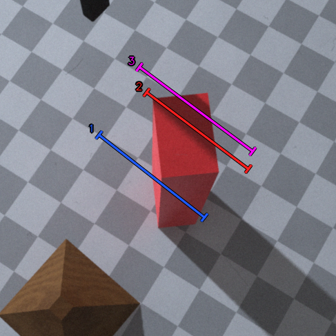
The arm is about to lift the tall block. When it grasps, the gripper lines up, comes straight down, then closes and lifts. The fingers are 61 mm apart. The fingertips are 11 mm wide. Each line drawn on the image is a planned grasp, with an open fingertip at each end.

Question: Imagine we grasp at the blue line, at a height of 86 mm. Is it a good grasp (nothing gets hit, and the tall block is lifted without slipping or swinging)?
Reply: No
